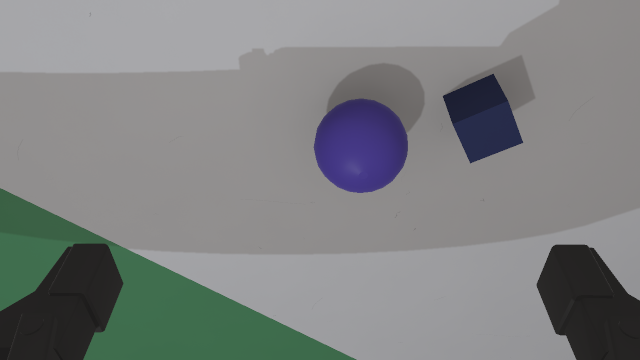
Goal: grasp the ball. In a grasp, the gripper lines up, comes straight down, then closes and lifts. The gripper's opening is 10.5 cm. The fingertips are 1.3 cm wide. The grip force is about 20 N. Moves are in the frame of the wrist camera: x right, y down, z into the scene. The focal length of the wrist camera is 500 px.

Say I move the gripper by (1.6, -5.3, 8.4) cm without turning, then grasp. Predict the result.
It slips out as the fingers close.
